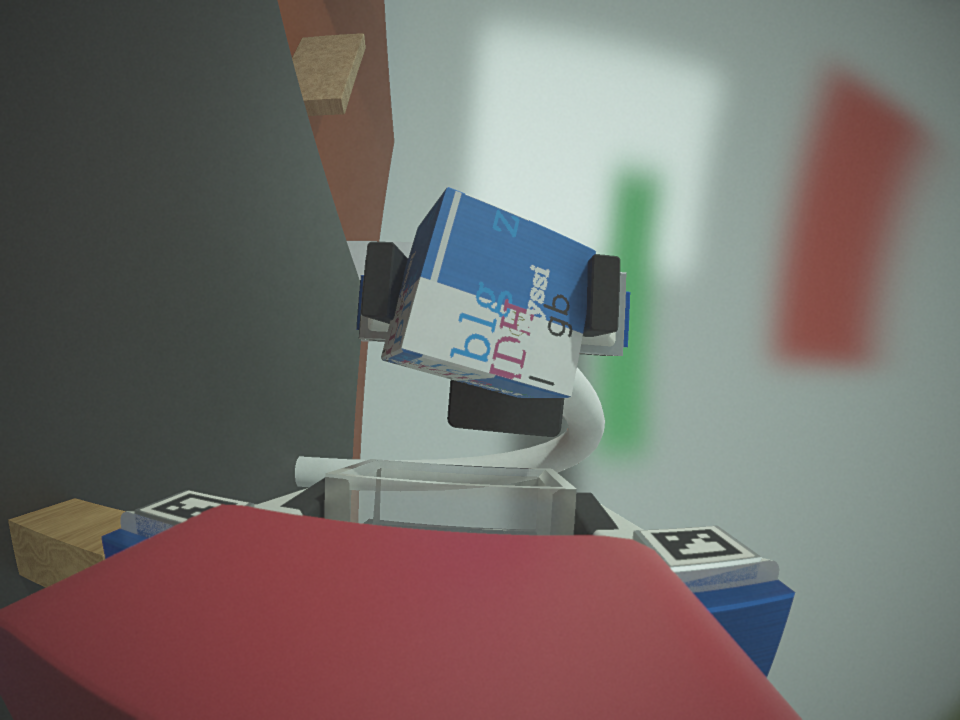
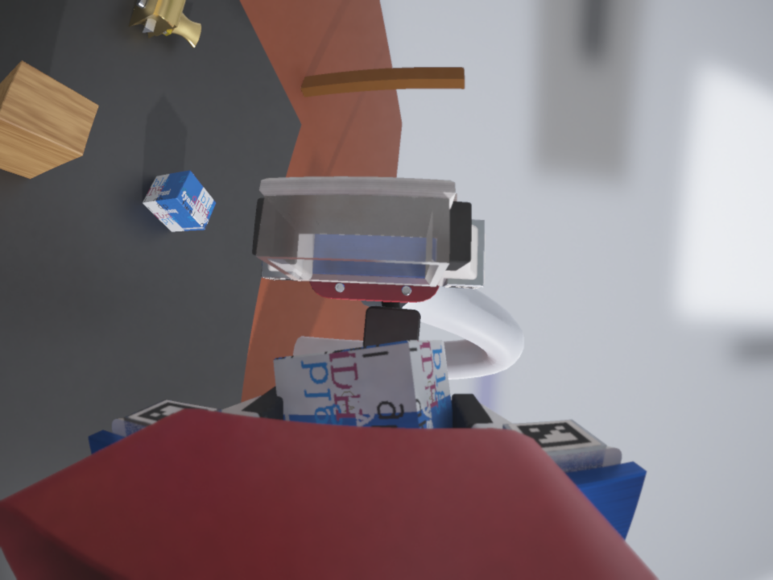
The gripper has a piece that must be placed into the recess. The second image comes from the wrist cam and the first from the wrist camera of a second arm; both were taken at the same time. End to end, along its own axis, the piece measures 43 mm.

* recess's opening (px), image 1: x=455, y=473
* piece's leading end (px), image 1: x=470, y=378
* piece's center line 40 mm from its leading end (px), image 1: x=501, y=245
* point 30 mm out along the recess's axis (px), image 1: x=460, y=358
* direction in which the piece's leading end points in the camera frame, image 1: [-0.22, 0.96, -0.15]
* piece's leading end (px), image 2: x=359, y=349
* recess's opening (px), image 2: x=357, y=272
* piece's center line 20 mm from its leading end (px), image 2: x=366, y=412
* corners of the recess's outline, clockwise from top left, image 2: x=274, y=260, x=431, y=266, x=424, y=283, x=301, y=278
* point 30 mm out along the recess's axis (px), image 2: x=351, y=364
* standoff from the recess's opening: 25.1 mm
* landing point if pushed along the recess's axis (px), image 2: x=363, y=270
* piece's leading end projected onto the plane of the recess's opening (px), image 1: x=466, y=471

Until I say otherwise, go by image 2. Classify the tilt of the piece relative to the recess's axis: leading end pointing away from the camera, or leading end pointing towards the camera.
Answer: away

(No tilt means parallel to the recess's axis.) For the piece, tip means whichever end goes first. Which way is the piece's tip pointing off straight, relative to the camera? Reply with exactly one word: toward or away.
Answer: away

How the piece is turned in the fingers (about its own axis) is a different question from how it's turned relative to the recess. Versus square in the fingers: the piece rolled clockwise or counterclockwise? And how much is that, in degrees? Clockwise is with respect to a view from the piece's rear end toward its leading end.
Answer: counterclockwise, 24°

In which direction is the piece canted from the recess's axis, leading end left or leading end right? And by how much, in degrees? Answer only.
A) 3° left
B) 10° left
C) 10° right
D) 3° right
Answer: B

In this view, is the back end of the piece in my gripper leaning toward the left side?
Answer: No

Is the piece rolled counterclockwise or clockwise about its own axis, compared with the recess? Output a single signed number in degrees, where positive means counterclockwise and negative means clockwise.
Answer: 24

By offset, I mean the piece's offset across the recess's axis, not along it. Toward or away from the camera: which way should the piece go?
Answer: Away from the camera

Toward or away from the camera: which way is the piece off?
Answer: Toward the camera

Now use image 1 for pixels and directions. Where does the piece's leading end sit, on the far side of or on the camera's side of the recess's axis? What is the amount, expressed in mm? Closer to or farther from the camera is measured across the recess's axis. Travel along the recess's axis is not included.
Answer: far side, 4.0 mm
